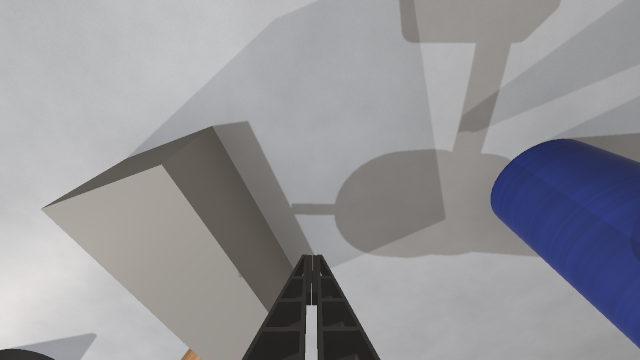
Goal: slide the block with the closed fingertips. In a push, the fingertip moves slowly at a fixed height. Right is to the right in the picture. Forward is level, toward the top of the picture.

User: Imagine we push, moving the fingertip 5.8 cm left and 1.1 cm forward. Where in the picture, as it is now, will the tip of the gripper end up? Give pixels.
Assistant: (200, 248)

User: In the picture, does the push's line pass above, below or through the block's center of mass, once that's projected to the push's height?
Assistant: Above it

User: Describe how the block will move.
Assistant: It slides, and turns counterclockwise by about 20° (seen from above).
